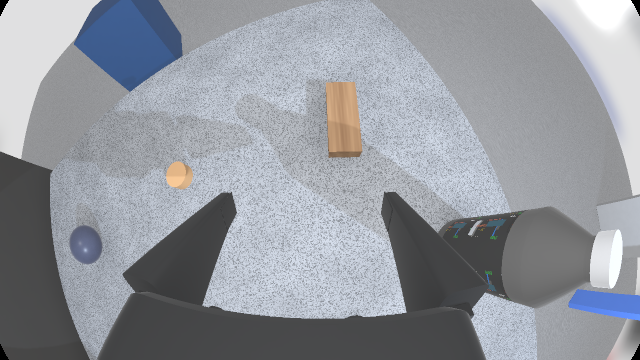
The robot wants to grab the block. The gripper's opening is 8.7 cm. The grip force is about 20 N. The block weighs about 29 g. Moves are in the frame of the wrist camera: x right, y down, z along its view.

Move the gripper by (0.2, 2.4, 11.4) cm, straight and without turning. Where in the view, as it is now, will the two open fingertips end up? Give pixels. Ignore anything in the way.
(275, 214) and (355, 214)

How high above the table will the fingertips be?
-2.4 cm

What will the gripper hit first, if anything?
The table

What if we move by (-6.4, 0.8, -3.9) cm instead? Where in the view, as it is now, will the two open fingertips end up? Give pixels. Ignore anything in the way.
(116, 218) and (251, 232)

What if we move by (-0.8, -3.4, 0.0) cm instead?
(222, 146) and (368, 143)

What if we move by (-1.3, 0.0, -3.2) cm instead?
(187, 208) and (374, 210)

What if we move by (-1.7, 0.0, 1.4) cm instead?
(220, 199) and (350, 200)
